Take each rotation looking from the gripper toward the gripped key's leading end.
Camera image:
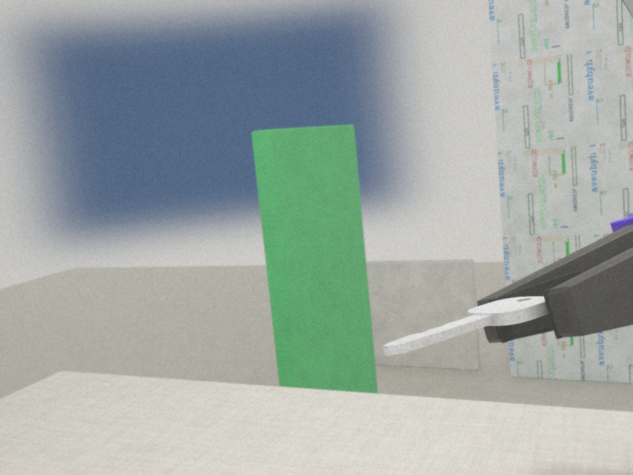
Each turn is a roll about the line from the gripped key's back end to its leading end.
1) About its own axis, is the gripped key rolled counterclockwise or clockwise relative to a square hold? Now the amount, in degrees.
6 degrees counterclockwise
